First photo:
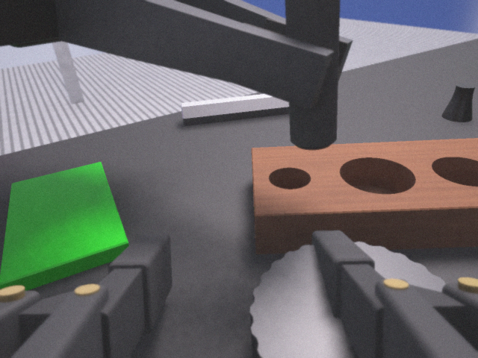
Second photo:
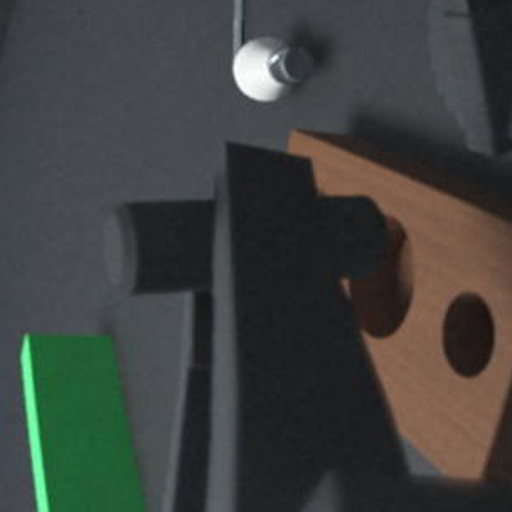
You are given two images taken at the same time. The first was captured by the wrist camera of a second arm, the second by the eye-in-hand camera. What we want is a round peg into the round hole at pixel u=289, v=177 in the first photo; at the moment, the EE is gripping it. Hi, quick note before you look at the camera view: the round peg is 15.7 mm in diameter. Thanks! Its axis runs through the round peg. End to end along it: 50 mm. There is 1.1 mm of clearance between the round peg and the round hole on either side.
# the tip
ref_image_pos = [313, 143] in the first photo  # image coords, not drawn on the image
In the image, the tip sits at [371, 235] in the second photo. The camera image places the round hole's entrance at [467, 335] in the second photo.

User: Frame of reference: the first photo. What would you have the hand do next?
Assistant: Tilt the round peg's rear end 4° right and 4° to the near side, pivoting on its tip. Move the round peg 8.3 mm left and 17.3 mm to the far side. Then slide it straight in.
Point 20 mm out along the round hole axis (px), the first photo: [290, 134]
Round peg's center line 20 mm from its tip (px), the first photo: [312, 85]
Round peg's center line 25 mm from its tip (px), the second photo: [251, 242]
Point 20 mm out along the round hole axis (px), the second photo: [386, 336]
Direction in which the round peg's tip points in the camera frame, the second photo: [0.92, -0.05, 0.38]
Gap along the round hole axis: 24.7 mm
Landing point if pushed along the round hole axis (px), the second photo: [472, 241]
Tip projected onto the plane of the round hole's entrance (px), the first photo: [309, 202]
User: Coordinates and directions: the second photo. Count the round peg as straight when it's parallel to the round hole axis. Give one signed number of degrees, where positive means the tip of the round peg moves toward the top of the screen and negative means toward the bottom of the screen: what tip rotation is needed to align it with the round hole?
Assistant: -6
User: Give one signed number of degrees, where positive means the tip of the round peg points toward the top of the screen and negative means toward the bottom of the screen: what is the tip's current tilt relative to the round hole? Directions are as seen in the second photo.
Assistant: 6
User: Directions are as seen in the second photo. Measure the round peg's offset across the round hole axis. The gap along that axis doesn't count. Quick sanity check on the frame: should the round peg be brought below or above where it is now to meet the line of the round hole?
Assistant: Below
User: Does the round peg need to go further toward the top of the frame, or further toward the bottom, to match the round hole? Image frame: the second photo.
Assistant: Further toward the bottom
